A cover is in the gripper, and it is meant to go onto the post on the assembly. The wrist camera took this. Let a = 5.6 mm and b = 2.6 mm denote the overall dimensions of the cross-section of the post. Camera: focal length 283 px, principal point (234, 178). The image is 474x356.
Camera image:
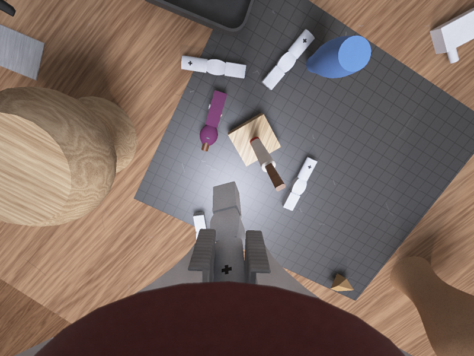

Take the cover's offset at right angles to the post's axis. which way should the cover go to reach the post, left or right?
right

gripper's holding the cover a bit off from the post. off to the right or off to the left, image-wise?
to the left

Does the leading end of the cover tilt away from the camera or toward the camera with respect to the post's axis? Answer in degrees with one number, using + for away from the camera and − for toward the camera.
-17

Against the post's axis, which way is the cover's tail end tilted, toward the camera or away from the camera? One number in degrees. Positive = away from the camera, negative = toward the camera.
17

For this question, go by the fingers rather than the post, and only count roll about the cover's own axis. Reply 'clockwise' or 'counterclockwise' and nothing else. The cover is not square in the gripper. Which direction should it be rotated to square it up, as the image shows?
clockwise

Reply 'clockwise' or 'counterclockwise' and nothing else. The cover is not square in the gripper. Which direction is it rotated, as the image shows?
counterclockwise

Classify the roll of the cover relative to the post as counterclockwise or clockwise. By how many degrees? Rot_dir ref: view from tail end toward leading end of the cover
Clockwise, 13°

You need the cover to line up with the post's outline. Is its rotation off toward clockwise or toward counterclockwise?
It's off toward clockwise.

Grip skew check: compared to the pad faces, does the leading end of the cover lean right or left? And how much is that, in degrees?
Left, 4°

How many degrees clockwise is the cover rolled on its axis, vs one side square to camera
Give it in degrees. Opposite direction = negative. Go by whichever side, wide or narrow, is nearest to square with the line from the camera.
-16
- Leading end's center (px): (226, 190)
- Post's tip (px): (280, 187)
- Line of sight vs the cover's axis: 38°
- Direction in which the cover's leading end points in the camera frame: [-0.05, -0.58, 0.81]
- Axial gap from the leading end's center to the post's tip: 1.8 mm
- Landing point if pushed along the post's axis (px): (226, 188)
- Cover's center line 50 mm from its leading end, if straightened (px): (227, 237)
